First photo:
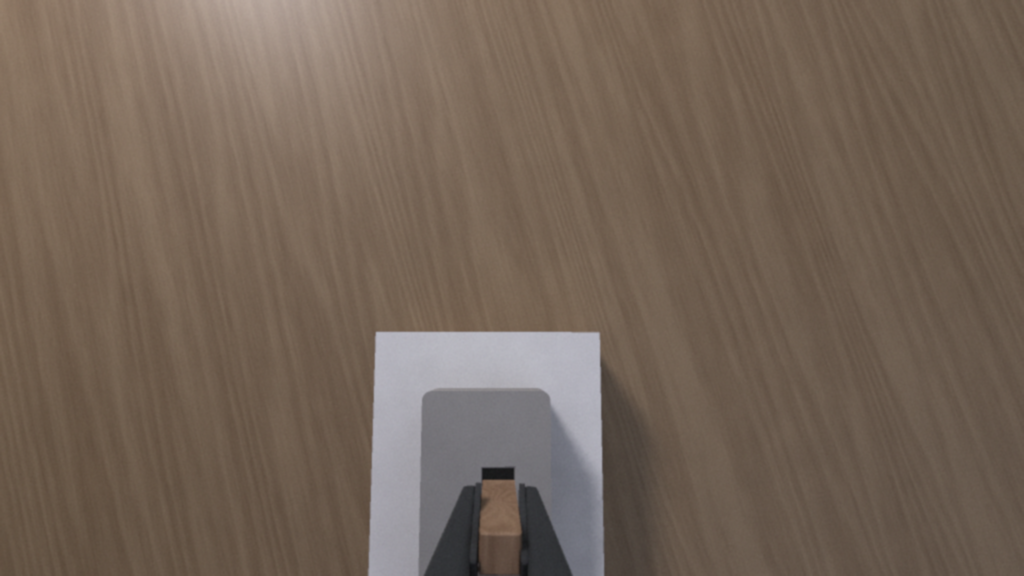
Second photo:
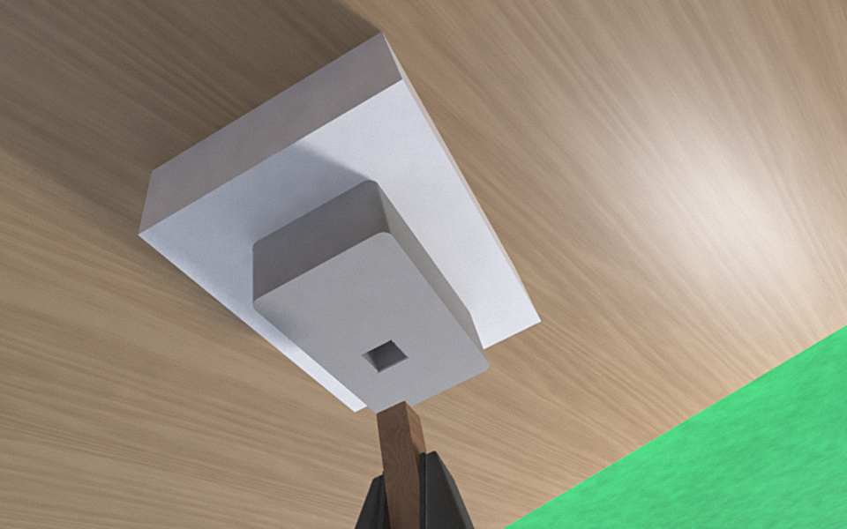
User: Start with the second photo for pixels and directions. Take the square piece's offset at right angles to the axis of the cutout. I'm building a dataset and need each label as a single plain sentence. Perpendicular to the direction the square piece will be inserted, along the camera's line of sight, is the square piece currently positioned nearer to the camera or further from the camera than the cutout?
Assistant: It is positioned further from the camera.
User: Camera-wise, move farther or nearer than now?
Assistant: Nearer
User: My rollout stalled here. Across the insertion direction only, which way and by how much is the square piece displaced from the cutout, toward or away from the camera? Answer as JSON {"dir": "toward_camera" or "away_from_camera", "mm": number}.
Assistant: {"dir": "away_from_camera", "mm": 1}
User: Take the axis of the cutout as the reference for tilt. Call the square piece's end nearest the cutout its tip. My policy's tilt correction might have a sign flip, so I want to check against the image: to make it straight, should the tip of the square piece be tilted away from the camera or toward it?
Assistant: The tip should be tilted toward the camera.
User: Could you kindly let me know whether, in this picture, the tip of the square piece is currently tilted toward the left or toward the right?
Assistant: The tip is tilted toward the right.
